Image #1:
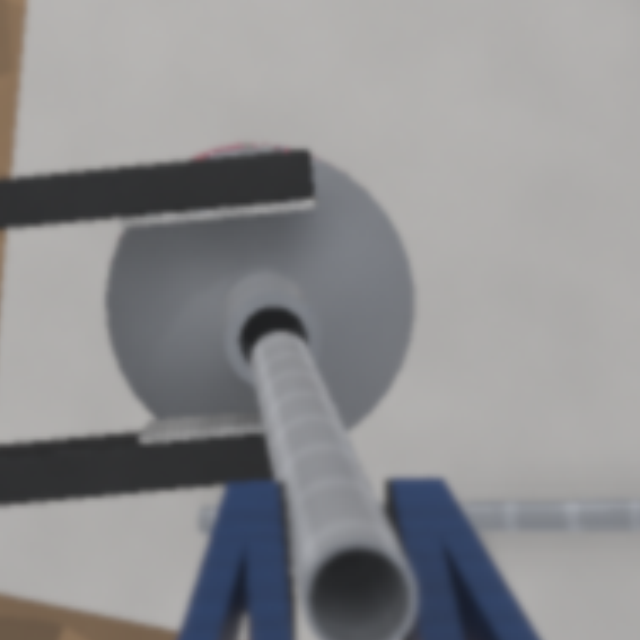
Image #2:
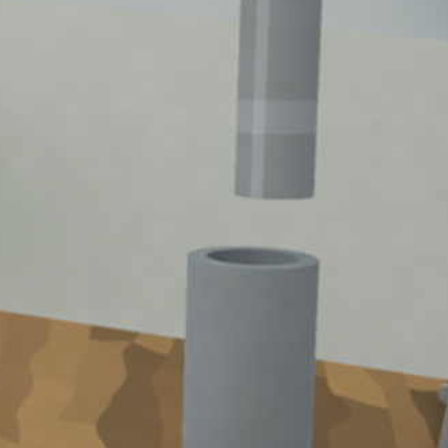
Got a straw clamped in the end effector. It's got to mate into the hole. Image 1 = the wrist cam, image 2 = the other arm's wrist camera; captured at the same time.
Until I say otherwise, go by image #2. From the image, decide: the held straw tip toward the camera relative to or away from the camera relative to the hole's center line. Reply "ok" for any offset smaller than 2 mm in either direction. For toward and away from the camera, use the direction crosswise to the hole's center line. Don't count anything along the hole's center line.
ok
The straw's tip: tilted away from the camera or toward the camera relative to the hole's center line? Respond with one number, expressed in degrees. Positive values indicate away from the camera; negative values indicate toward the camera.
+0.2
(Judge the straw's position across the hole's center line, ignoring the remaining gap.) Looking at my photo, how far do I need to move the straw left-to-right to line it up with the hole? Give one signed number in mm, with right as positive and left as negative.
-2 mm
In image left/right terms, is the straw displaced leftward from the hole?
No
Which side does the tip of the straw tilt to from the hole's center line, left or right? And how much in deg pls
right, 0.1°
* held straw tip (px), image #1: (281, 361)
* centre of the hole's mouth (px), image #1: (273, 340)
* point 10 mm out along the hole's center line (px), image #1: (276, 349)
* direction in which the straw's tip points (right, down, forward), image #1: [-0.01, 0.06, 1.00]
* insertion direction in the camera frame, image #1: [-0.01, 0.06, 1.00]
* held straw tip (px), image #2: (273, 195)
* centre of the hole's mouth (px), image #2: (252, 256)
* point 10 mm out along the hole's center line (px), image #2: (255, 162)
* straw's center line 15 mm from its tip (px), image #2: (279, 50)
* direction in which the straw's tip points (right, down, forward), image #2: [0.00, 0.99, 0.13]
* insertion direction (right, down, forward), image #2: [0.00, 0.99, 0.13]
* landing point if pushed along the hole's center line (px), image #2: (271, 256)
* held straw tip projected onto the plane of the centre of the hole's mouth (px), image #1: (278, 355)
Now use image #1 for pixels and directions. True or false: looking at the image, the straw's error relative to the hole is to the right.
True
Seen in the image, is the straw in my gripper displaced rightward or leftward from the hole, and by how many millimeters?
Rightward, 1 mm
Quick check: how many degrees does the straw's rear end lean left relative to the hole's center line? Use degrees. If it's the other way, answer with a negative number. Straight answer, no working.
+0.2
